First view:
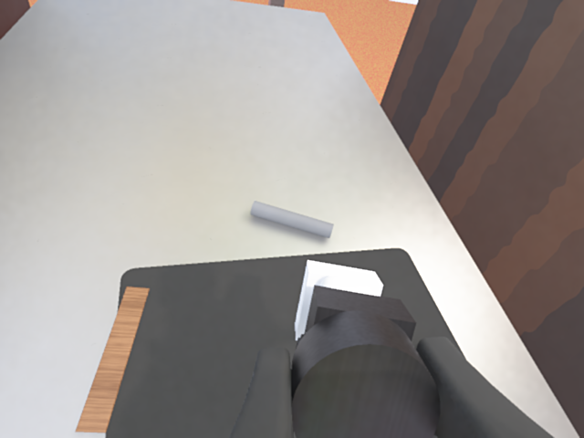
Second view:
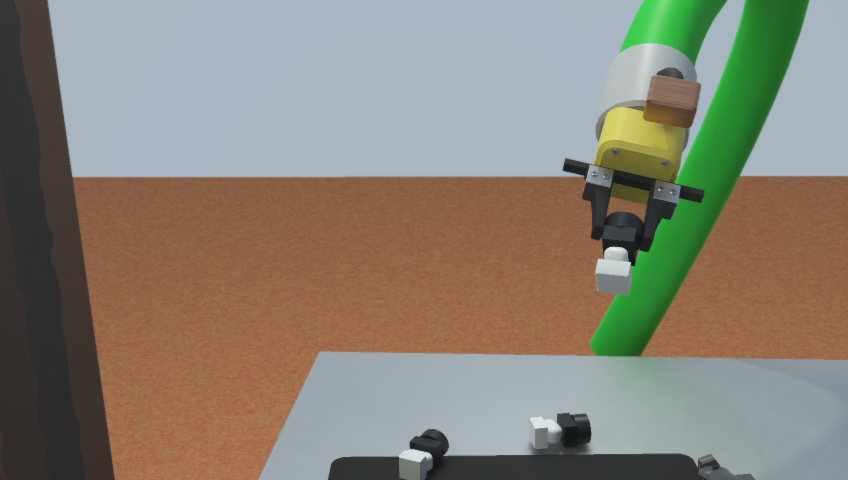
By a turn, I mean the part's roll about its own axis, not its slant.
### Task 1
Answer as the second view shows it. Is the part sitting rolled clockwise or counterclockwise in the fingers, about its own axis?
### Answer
Counterclockwise

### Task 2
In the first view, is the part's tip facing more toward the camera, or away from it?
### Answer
Away

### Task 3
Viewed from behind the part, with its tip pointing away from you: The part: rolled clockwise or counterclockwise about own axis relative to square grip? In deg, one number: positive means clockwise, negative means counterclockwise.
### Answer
14
